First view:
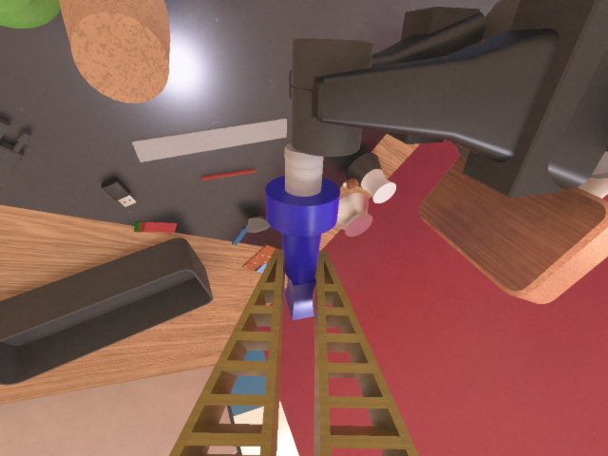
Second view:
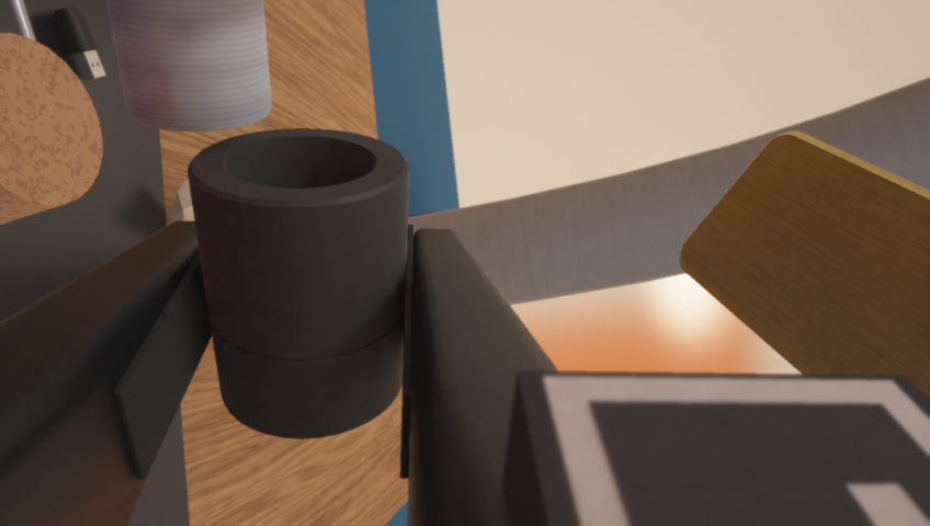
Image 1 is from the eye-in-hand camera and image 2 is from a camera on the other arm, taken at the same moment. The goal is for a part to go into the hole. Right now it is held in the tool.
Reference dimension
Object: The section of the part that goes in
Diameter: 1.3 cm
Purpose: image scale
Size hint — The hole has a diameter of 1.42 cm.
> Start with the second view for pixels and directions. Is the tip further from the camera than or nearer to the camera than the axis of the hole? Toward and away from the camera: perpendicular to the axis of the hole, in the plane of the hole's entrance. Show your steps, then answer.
The second view: tip at (202, 112), hole at (302, 159)
The first view: tip at (304, 147), hole at (325, 146)
Let g be the gap along the axis, d the offset away from the second view's camera, and s the offset to the right in the second view
s ≈ -8.7 mm
In the second view it looks 4.7 mm out along the axis: 0.94 g + 0.34 d + 0.02 s = 4.7
In the first view it looks -6.8 mm across the axis (right is positive): -1.0 d + 0.1 s = -6.8
Solving: g = 3.0 mm, d = 5.9 mm
Final answer: further

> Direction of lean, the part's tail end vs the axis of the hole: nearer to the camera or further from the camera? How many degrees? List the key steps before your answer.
If it were straight, the part would be seen about 74° from end-on
It's seen about 74° from end-on
Its tail end leans 74 - 74 = 0°
Final answer: 0°

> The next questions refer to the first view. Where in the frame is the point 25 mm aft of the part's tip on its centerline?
(302, 213)

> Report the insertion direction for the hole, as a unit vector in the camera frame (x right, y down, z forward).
[0.03, -0.84, -0.54]

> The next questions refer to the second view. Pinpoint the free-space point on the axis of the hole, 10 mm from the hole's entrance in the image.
(295, 51)

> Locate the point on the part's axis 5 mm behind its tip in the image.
(195, 59)

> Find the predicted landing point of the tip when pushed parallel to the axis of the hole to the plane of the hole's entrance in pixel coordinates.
(206, 142)

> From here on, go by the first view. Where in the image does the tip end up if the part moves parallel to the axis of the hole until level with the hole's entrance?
(304, 137)

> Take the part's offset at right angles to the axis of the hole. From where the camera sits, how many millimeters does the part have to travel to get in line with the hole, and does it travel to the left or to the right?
6.5 mm, to the right

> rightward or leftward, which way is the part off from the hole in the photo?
leftward
